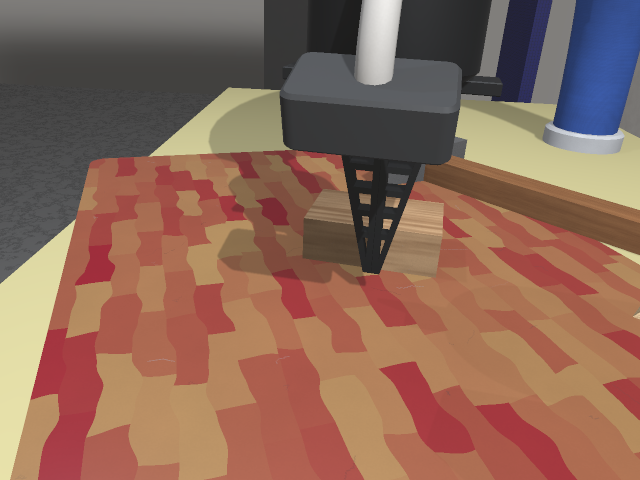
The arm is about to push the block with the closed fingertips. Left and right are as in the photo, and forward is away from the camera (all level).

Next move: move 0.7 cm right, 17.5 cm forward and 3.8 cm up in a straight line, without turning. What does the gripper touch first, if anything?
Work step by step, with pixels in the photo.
Path of the gripper's tip: (371, 271) to (364, 131)
Height above the table: 1.7 cm to 5.5 cm
After 3.6 cm, a finger hits the block at (367, 226).
Answer: The block
